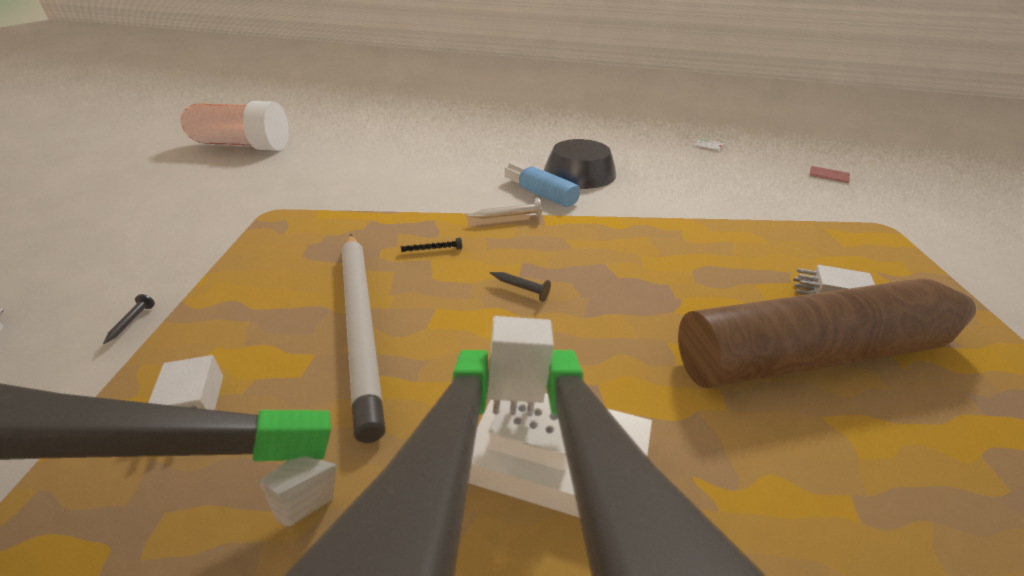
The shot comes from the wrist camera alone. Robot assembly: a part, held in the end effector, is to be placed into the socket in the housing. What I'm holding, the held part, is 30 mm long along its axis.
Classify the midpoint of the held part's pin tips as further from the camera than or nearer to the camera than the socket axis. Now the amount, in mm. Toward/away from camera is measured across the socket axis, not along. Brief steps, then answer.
Tip at (512, 406), socket at (535, 418)
Gap along the axis ≈ 3.2 mm
Pushed straight in, it lands at (512, 413)
Its miss has a component of 4.1 px further from the camera
Scale that way ≈ 2.61 px/mm
Offset = 4.1 / 2.61 = 1.6 mm
Answer: Further, 1.6 mm
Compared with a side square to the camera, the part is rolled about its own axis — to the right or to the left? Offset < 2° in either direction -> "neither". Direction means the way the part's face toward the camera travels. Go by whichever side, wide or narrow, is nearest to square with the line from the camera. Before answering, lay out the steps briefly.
Across its tip, its midline runs from (493, 405) to (531, 407)
Square to the camera, that would run from (493, 403) to (531, 409)
So it's rolled about 6° to the right
Answer: Right
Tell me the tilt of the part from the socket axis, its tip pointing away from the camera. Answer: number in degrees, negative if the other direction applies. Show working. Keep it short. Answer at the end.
If it were straight, the part would be seen about 40° from end-on
It's seen about 43° from end-on
Its top leans 43 - 40 = 3° further from the camera, so its tip points nearer to the camera
Answer: -3
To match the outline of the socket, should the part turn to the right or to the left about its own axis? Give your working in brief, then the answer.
Across its tip, its midline runs from (493, 405) to (531, 407)
Matched to the socket, that would run from (494, 401) to (530, 412)
So it's rolled about 18° to the right
Answer: Left
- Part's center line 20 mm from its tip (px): (519, 357)
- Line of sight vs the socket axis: 39°
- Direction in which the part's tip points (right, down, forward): [-0.09, 0.82, 0.56]
